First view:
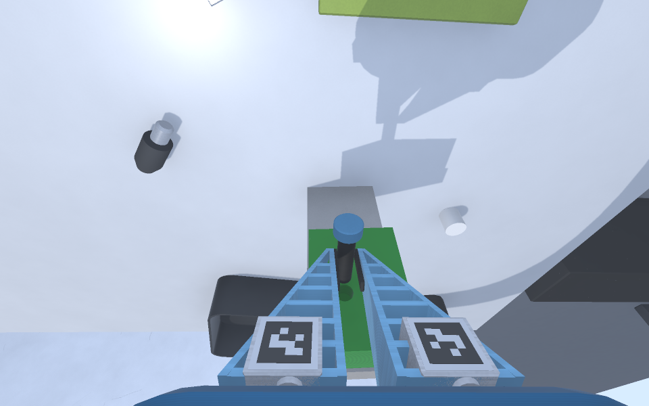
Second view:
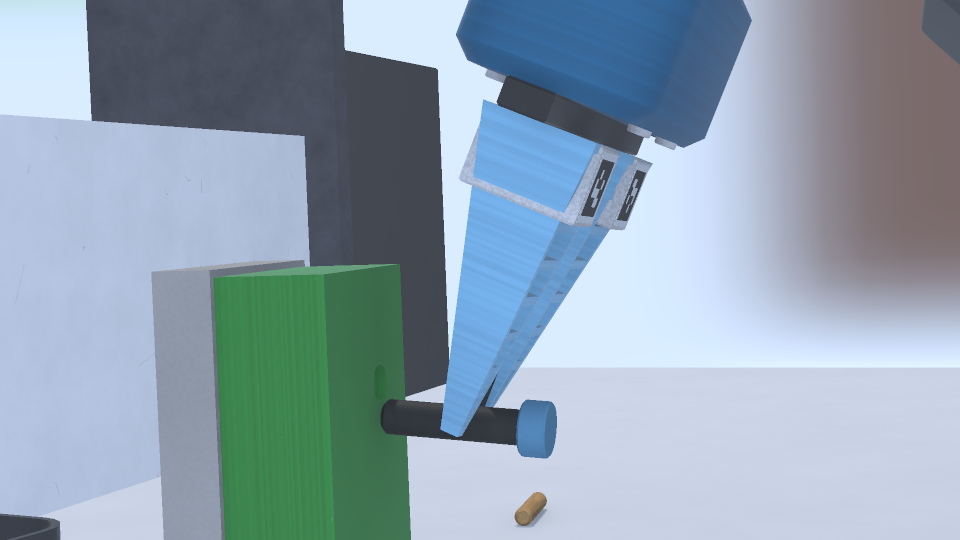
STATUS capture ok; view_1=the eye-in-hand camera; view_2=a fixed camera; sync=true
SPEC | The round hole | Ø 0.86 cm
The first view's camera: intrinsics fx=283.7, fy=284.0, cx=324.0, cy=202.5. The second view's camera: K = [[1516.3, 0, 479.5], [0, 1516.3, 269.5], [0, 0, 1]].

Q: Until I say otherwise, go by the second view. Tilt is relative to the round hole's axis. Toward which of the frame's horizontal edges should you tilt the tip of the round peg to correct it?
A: Toward the bottom edge
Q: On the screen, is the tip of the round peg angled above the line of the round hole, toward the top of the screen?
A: Yes
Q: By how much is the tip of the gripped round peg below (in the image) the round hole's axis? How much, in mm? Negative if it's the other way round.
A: 7.4
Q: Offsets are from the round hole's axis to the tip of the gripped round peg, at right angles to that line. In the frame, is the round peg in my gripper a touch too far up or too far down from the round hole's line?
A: down
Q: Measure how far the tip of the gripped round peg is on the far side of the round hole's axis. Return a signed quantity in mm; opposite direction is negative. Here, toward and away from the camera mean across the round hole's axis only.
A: 0.9
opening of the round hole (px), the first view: (344, 292)
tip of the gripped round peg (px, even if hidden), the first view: (343, 277)
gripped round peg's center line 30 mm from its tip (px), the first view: (347, 236)
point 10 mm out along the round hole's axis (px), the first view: (345, 282)
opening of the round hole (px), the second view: (380, 382)
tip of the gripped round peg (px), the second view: (384, 416)
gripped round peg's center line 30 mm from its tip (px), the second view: (513, 427)
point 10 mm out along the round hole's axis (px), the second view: (422, 382)
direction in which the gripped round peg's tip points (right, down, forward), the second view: [-0.96, -0.05, 0.27]
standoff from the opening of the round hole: 0.8 mm
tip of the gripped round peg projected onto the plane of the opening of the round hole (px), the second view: (381, 416)
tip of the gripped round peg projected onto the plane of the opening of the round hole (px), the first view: (343, 278)
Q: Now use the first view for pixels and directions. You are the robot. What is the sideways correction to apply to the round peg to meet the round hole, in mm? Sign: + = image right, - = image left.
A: +1.4 mm
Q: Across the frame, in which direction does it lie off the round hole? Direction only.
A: left
